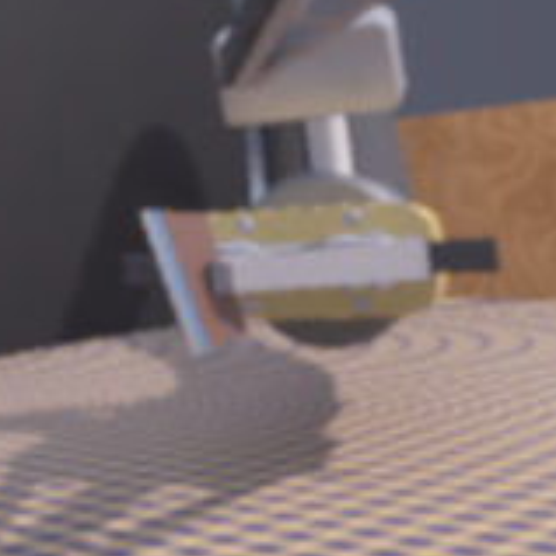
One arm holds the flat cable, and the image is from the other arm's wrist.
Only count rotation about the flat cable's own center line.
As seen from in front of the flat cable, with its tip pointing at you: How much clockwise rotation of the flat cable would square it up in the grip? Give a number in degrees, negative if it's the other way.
16

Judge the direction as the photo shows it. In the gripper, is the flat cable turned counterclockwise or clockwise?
counterclockwise

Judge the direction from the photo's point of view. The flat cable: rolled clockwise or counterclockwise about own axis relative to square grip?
counterclockwise

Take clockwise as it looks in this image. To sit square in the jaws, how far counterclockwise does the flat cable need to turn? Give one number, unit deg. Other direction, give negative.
-16
